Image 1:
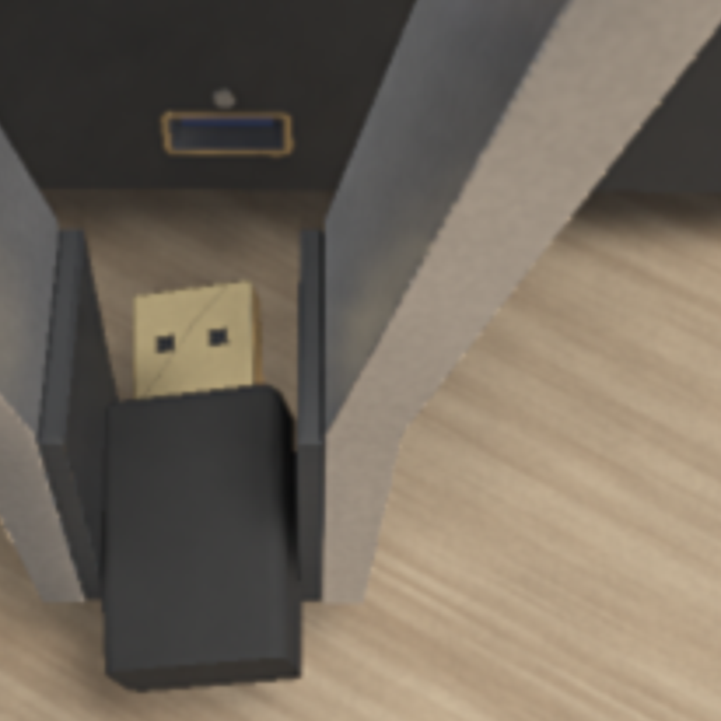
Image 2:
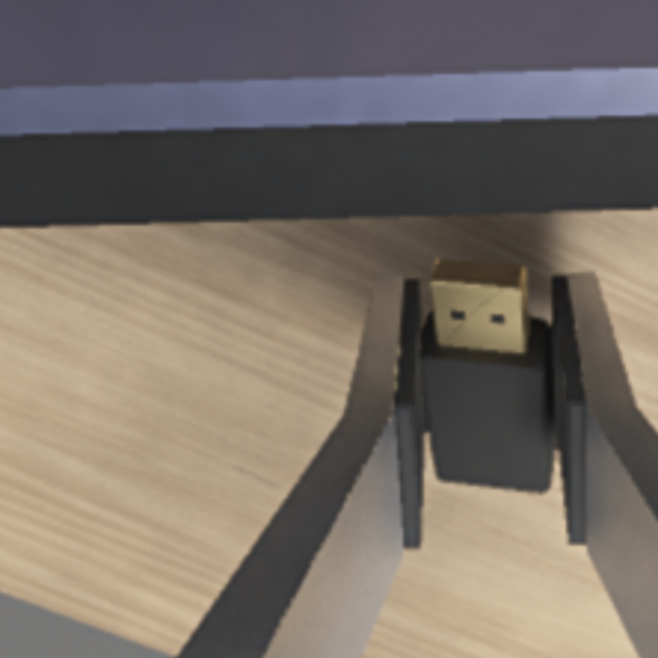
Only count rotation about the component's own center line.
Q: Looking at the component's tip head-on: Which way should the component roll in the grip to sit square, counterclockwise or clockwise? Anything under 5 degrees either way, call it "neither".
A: Counterclockwise
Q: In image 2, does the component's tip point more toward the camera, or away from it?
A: Toward
